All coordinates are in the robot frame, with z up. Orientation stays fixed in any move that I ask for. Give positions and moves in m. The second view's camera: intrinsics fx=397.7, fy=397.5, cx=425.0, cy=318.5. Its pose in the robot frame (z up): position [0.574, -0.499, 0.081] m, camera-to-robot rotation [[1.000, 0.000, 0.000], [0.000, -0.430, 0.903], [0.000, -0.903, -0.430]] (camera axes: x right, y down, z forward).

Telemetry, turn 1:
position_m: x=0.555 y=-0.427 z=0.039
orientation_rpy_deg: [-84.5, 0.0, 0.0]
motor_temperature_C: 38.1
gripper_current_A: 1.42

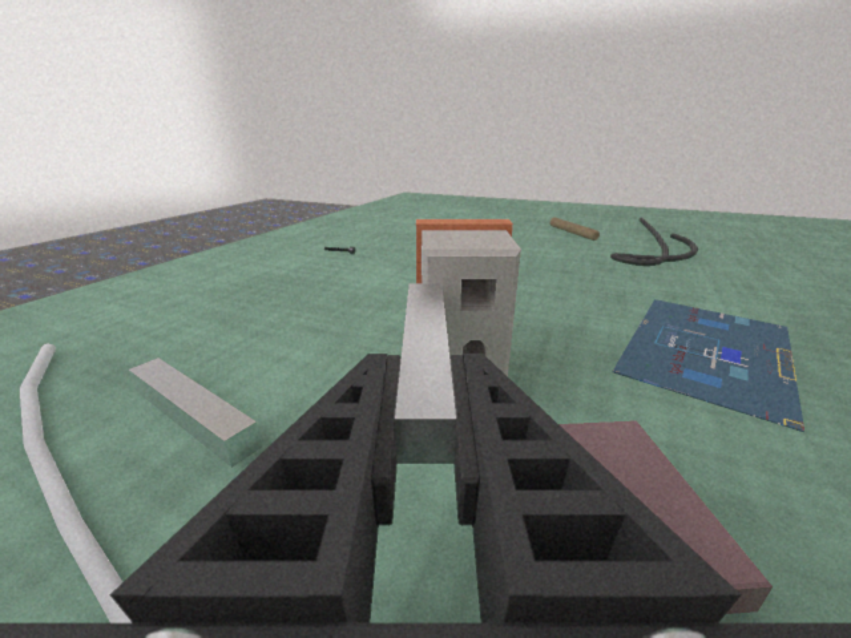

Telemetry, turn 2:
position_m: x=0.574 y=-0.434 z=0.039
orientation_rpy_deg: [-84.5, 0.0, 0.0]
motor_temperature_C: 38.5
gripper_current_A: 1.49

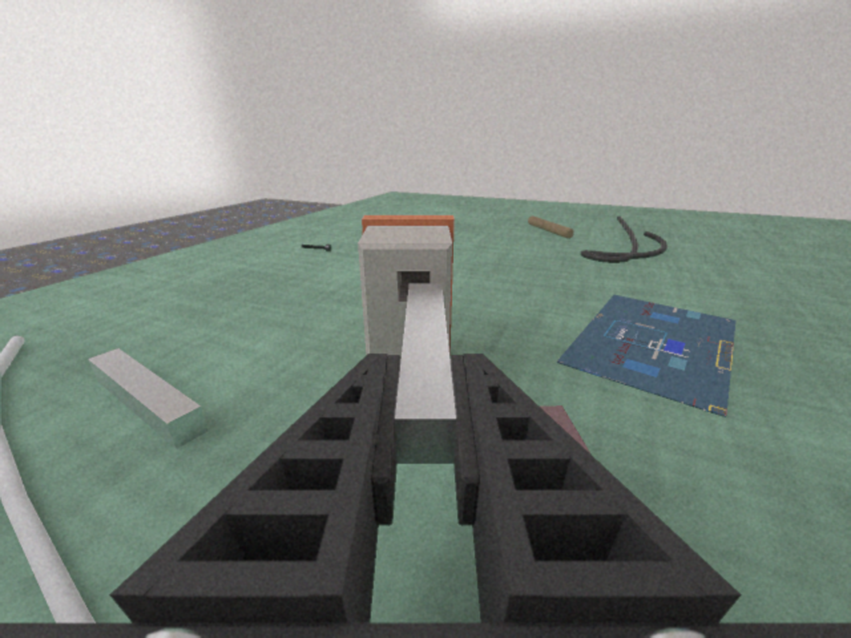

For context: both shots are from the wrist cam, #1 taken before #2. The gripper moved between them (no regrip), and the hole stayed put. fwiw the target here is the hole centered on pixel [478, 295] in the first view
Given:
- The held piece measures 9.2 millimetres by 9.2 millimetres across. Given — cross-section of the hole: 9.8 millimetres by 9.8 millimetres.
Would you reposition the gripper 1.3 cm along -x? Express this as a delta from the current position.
x=-0.013 y=0.000 z=0.000
